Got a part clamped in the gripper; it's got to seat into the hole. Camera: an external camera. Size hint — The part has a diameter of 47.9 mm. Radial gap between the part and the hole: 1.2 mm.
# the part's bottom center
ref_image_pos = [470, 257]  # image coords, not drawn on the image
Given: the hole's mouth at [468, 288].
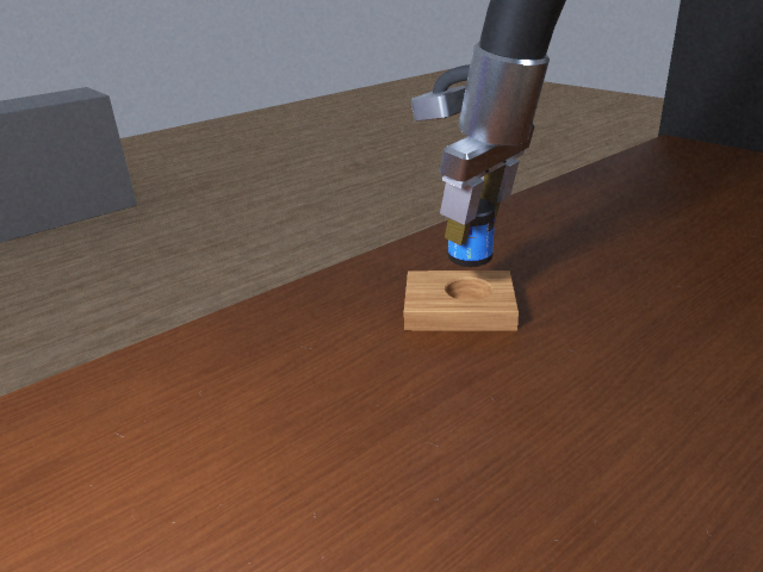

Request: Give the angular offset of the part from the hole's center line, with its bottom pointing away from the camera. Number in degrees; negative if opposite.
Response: 2
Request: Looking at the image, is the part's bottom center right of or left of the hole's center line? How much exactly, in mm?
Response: 1.0 mm right
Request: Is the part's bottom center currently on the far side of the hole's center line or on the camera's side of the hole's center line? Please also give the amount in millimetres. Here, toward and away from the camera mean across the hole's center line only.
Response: Can't tell exactly from this view: somewhere between 7.0 mm to the camera's side and 5.0 mm to the far side. I'd look again from closer, or from another side.
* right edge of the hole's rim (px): [491, 288]
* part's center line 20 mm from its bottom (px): [470, 241]
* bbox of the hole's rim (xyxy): [446, 277, 491, 299]
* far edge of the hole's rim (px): [468, 277]
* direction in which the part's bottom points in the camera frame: [0.05, 0.86, 0.51]
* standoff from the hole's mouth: 38.7 mm
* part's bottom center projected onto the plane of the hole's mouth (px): [469, 288]
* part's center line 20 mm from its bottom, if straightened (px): [470, 240]
